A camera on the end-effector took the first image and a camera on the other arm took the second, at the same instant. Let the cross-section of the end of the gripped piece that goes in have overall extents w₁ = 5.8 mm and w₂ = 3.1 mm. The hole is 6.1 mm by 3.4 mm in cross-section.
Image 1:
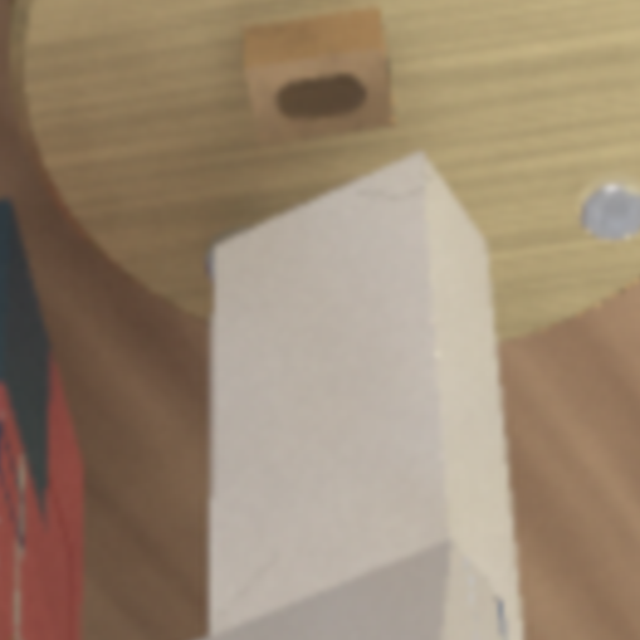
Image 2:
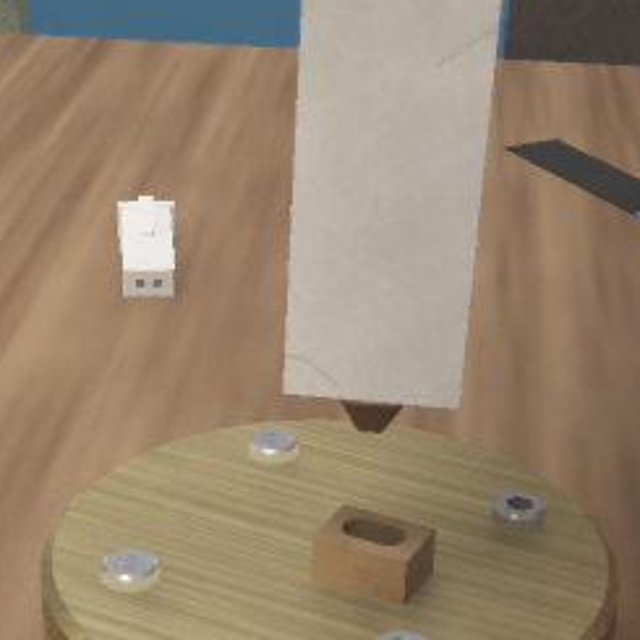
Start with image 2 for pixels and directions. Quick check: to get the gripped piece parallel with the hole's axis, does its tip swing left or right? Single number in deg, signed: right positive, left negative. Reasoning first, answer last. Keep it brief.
Tip at (369, 429)
30 mm back along its center line: (395, 98)
If it were straight, that would be at (384, 96)
The difference has a component of 10.5 px right
At about 12.53 px/mm, that's 10.5 / 12.53 = 0.8 mm
Its back end leans asin(0.8 / 30) = 2° that way, so its tip points left
Answer: 2
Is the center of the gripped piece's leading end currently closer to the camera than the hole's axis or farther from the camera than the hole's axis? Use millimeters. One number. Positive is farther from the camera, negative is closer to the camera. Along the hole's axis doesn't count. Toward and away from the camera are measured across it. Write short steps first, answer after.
Image 2: tip at (369, 429), hole at (374, 532)
Image 1: tip at (348, 195), hole at (320, 97)
Let g be the gap along the axis, d the offset away from image 2's camera, and s the offset to the right in image 2
s ≈ -0.8 mm
In image 2 it looks 9.0 mm out along the axis: 0.86 g + 0.51 d = 9.0
In image 1 it looks 1.3 mm across the axis (right is positive): 0.48 d - 0.88 s = 1.3
Solving: g = 9.7 mm, d = 1.2 mm
Answer: 1.2
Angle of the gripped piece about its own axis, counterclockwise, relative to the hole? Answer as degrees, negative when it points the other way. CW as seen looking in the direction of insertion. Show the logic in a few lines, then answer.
Across its tip, its midline runs from (356, 427) to (383, 430)
Matched to the hole, that would run from (357, 425) to (382, 432)
So it's rolled about 22° counterclockwise
Answer: 22
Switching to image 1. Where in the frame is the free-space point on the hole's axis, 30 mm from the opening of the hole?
(345, 401)
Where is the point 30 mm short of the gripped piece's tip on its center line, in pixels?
(361, 526)
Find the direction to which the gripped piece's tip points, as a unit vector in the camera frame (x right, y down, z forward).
[-0.02, -0.69, 0.73]
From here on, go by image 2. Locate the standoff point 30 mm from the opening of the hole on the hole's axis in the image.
(389, 218)
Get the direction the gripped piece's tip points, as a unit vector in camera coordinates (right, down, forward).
[-0.06, 0.87, 0.49]
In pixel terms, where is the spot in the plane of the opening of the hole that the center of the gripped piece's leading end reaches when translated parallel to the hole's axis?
(365, 525)
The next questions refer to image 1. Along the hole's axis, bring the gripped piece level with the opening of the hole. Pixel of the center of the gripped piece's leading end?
(340, 102)
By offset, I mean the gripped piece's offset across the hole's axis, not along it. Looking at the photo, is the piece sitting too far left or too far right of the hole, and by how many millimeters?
Too far right, 1.3 mm
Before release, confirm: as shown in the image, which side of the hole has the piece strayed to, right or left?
Right
